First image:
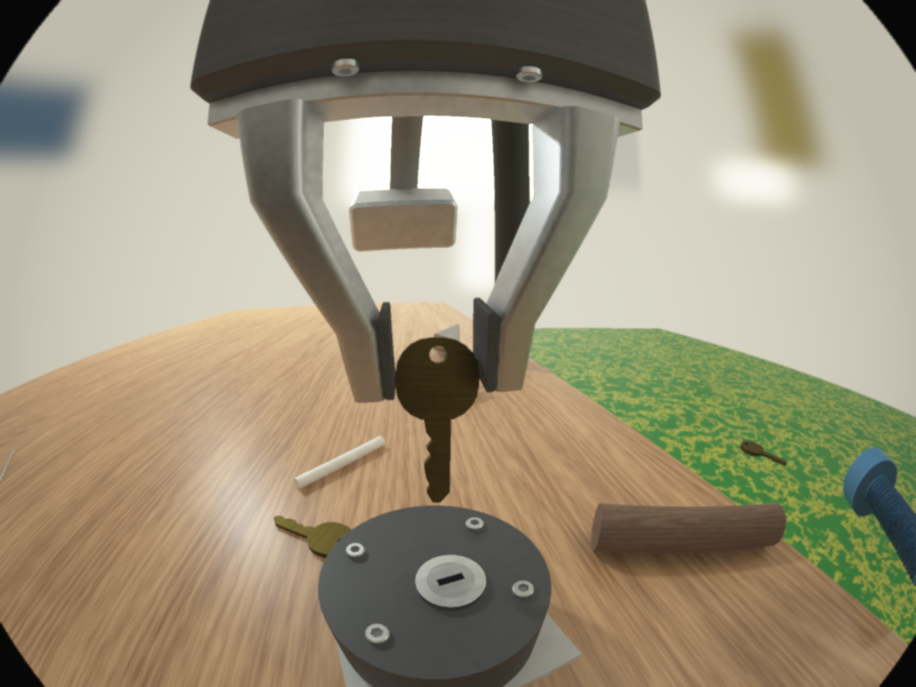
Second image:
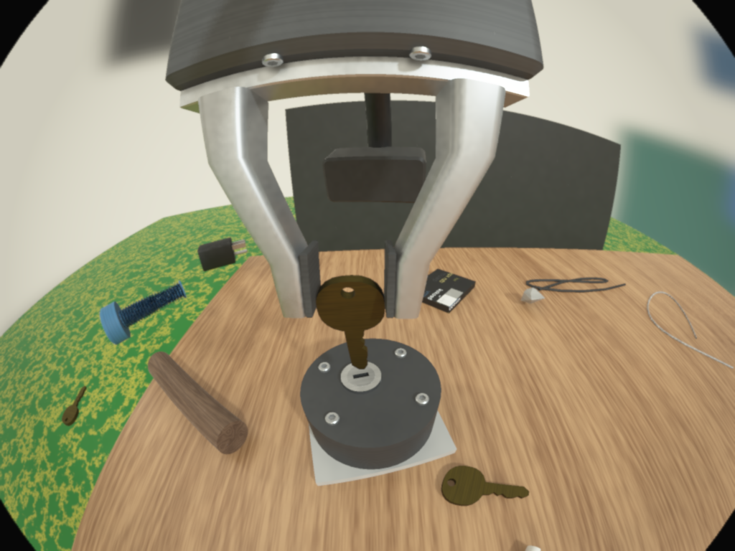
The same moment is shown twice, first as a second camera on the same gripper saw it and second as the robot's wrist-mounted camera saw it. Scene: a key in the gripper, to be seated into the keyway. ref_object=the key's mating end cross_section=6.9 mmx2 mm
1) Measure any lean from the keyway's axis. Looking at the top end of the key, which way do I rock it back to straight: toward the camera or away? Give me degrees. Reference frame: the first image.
Toward the camera, 9°

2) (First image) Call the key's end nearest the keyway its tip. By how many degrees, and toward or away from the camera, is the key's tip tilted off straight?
9 degrees, toward the camera.

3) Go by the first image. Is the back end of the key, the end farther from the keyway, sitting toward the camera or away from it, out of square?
Away from it

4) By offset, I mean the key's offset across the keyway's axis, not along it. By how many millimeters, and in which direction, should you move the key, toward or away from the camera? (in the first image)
11.9 mm toward the camera

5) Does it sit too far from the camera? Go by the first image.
Yes.

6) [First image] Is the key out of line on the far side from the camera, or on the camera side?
On the far side from the camera, 11.9 mm.

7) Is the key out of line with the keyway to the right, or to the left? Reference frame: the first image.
left

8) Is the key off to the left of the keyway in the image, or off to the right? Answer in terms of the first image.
It's off to the left.

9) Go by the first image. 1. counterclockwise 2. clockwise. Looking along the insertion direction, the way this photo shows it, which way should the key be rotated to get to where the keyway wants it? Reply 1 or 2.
1

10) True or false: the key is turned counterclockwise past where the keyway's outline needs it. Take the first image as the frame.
False

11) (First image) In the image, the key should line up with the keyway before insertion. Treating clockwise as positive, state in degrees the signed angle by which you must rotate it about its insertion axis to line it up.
-13°
